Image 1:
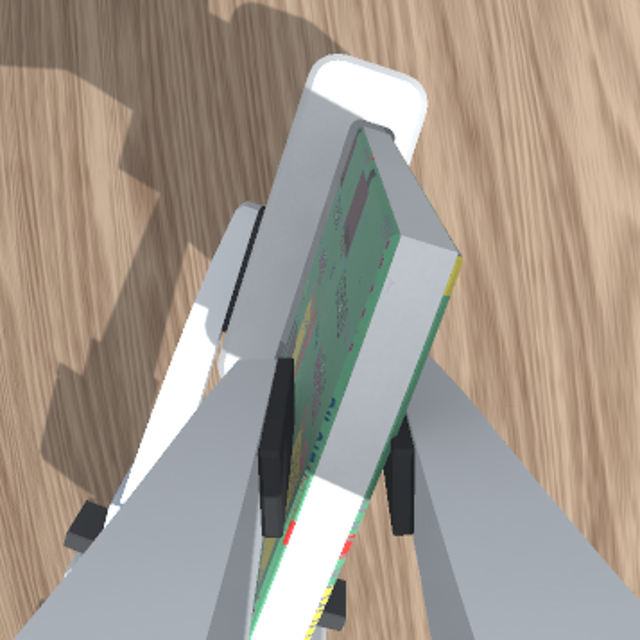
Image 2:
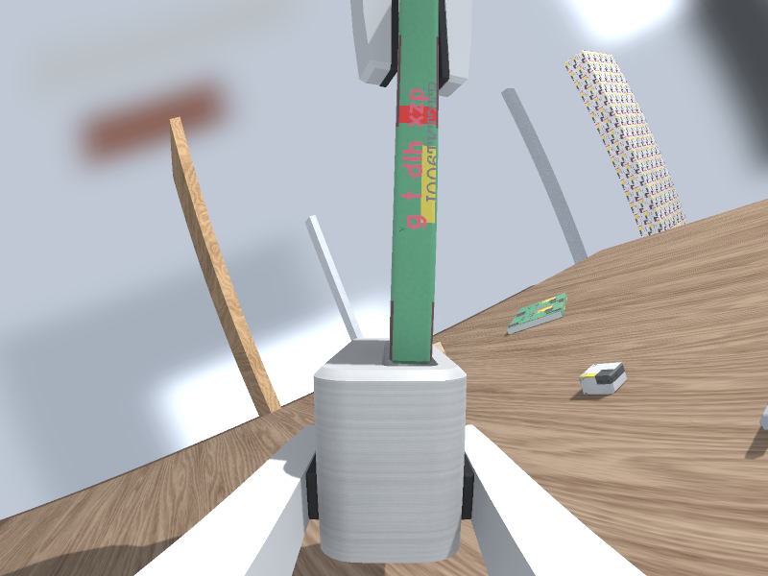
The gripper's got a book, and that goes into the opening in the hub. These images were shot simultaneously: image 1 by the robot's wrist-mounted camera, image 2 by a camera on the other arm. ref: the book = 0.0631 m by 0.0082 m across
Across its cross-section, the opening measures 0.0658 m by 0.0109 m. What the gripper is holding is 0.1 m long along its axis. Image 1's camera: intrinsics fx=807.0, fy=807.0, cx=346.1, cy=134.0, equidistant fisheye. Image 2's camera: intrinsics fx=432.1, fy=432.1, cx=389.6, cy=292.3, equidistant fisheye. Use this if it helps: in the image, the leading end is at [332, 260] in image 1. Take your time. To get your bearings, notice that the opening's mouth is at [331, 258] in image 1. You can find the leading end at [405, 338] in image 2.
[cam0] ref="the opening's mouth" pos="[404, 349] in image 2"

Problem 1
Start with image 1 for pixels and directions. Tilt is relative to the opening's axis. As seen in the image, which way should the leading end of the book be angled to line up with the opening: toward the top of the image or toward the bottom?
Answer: bottom

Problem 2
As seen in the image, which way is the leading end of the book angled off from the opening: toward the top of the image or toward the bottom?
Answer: top

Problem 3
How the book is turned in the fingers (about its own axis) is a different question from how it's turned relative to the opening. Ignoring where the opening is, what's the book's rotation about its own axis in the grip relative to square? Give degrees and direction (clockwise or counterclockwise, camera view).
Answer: 19° clockwise

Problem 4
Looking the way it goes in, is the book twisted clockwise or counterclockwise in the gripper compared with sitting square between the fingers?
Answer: It's twisted clockwise in the gripper.
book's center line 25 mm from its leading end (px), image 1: [332, 294]
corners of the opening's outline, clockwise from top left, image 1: [353, 116], [398, 131], [311, 391], [268, 377]
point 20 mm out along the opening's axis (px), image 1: [331, 275]
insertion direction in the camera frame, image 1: [-0.02, -0.03, 1.00]
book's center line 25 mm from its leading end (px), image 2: [408, 242]
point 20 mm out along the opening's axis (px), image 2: [404, 273]
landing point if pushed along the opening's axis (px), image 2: [405, 349]
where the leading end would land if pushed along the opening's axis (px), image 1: [332, 257]

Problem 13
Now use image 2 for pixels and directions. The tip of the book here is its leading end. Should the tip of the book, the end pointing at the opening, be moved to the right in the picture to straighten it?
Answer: Yes
